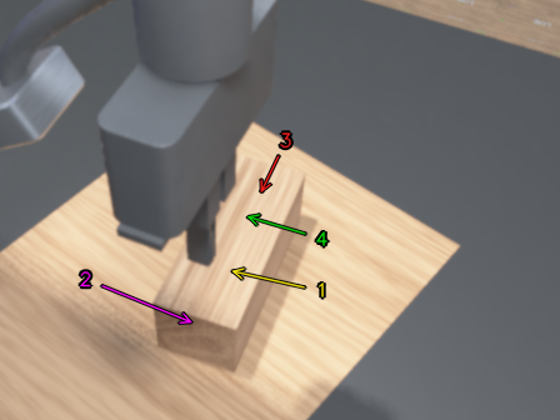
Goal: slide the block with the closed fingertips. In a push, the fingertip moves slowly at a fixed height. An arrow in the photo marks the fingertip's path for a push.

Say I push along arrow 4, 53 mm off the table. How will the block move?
It slides, and turns counterclockwise by about 20° (seen from above).
